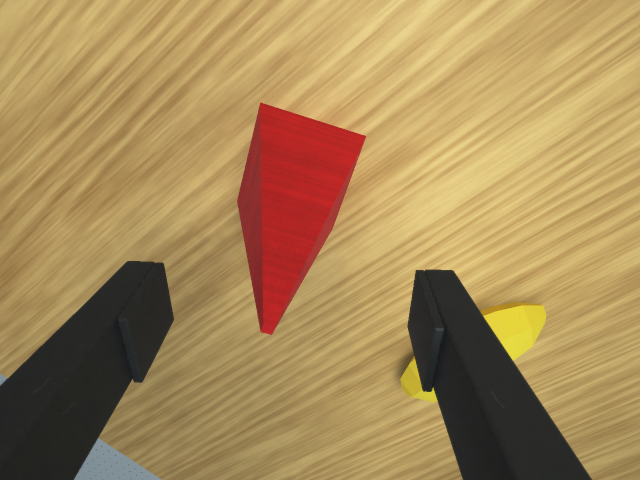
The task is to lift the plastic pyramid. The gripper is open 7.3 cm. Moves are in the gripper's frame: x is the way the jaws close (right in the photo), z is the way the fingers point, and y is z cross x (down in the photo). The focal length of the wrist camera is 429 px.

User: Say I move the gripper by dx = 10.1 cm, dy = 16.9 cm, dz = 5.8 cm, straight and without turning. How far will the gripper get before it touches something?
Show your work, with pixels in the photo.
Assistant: Path of the gripper's tip: (290, 295) to (468, 470)
Height above the table: 11.0 cm to 5.2 cm
Nothing is in the way.
Answer: All the way

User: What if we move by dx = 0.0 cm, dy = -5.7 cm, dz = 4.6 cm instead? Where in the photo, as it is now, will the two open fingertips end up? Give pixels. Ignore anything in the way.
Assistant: (189, 70) and (409, 75)

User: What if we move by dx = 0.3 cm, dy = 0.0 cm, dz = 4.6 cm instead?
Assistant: (215, 224) and (399, 229)

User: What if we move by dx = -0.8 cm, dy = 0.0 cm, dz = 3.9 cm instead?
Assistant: (183, 232) and (374, 237)

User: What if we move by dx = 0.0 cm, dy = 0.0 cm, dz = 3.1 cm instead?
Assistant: (197, 242) and (397, 247)
